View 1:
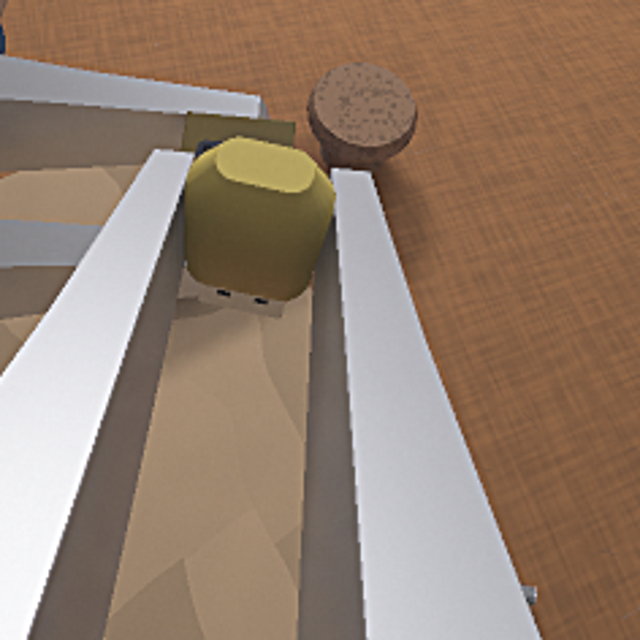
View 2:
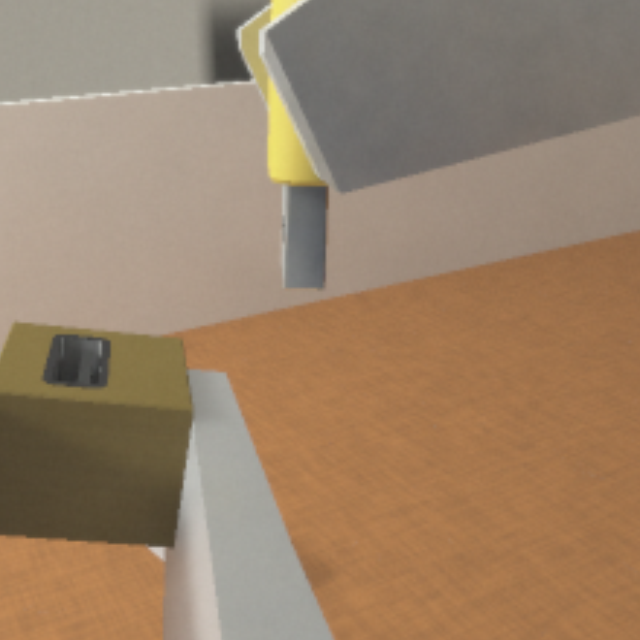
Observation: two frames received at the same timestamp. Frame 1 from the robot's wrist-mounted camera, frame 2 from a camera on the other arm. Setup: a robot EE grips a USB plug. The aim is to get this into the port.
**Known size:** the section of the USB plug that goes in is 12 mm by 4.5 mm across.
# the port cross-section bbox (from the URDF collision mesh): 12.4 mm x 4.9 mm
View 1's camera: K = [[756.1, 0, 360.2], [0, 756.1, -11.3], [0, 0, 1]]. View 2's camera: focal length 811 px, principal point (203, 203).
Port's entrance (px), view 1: (236, 161)
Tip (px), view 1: (243, 295)
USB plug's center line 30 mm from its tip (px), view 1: (259, 204)
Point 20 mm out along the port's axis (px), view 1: (240, 114)
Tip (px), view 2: (301, 274)
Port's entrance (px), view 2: (78, 359)
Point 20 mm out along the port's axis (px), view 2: (98, 186)
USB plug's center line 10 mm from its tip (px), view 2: (304, 191)
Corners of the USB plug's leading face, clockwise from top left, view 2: (280, 260), (316, 261), (325, 291), (283, 290)
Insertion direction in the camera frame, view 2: [-0.14, 0.97, 0.20]
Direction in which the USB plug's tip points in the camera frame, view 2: [-0.01, 0.98, 0.20]
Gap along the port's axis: 12 mm
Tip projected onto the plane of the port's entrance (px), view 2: (285, 366)
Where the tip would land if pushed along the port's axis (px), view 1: (241, 311)
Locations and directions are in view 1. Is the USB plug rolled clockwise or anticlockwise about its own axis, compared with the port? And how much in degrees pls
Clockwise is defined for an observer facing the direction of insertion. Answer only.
Clockwise, 8 degrees
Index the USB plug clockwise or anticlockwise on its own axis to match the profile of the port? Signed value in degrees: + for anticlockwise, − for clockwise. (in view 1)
8
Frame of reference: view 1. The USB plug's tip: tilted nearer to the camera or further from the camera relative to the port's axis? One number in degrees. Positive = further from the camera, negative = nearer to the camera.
-7
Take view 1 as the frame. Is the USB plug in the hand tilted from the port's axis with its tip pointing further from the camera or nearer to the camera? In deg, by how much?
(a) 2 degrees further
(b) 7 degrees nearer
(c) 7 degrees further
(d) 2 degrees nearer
b
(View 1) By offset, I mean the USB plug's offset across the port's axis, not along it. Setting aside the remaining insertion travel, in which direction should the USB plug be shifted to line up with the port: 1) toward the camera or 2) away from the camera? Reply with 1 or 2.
2
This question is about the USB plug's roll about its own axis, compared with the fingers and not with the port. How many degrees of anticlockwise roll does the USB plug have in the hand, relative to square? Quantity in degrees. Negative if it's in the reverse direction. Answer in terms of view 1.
-7
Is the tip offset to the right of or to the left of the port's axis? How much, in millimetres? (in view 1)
Right, 4 mm
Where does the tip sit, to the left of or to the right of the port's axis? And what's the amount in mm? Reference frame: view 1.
Right, 4 mm
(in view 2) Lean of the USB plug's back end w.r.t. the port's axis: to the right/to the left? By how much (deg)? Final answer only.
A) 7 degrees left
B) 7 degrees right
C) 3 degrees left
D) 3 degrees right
A
